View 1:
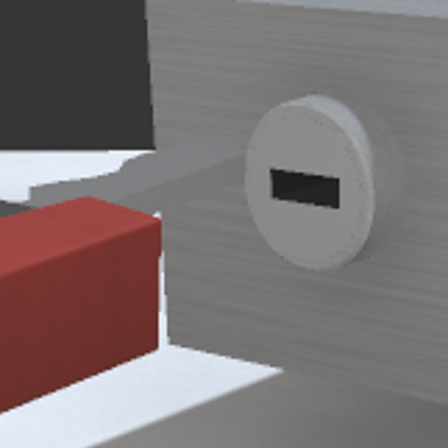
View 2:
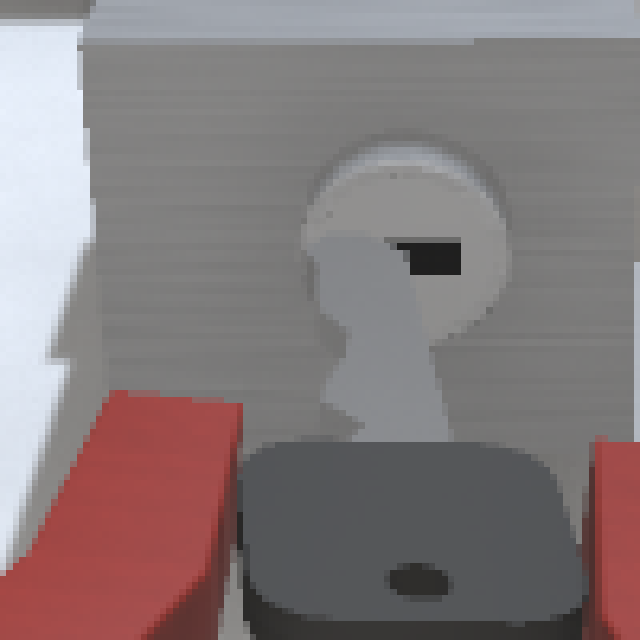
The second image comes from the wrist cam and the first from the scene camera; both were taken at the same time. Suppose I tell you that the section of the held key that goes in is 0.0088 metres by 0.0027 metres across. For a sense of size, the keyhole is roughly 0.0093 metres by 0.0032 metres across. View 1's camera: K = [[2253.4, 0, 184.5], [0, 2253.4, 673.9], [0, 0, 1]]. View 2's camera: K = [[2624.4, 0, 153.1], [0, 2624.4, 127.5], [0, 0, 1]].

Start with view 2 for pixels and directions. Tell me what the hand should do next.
Tilt the held key's tail end 8.9 deg left and 2.3 deg farther from the camera, pivoting on its tip. Twist it 5.7 deg counterclockwise, as seen from its tail end. Shift the held key 4.8 mm right and 3.9 mm farther from the camera. Then slide it straight in.
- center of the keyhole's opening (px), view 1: [304, 188]
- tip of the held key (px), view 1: [225, 153]
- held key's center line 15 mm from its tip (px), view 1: [139, 183]
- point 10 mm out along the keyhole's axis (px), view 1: [239, 209]
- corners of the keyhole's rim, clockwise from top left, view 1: [270, 168], [339, 178], [340, 209], [271, 198]
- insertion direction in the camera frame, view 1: [0.69, -0.35, 0.64]
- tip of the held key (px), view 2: [344, 248]
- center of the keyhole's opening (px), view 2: [403, 257]
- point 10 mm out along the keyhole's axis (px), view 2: [397, 316]
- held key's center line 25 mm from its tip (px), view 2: [376, 404]
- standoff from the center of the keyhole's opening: 7.1 mm
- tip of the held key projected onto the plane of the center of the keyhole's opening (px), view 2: [350, 207]
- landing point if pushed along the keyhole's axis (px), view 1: [272, 139]

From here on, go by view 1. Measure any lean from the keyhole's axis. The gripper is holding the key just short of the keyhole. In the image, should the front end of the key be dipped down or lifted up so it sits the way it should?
down
